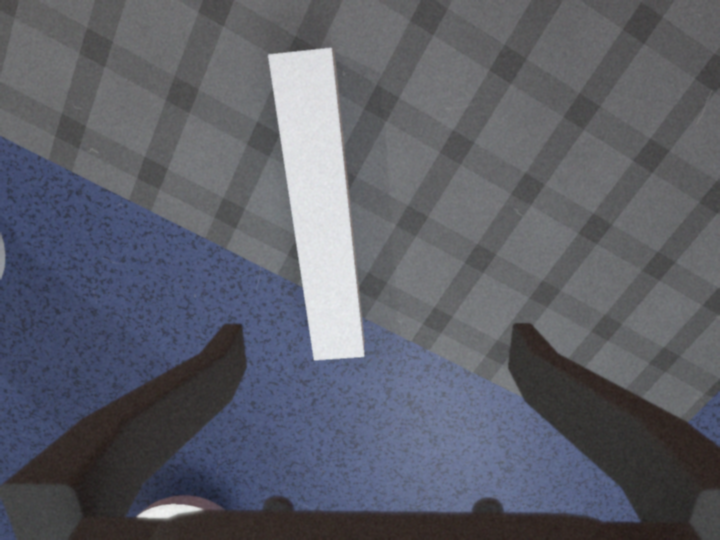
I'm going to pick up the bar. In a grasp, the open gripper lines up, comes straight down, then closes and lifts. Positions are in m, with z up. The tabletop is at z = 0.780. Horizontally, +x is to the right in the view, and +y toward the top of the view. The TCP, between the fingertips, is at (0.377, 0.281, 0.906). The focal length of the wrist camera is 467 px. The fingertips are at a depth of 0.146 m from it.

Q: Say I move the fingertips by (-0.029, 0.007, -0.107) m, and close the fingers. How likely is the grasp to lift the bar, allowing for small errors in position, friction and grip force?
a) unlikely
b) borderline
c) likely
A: b

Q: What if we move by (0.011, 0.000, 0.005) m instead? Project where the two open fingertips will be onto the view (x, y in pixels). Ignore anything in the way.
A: (277, 355) and (552, 356)

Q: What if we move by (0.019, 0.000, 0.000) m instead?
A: (305, 347) and (571, 347)

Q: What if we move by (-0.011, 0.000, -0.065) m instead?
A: (256, 270) and (443, 270)

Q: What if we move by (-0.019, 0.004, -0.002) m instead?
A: (183, 331) and (447, 331)
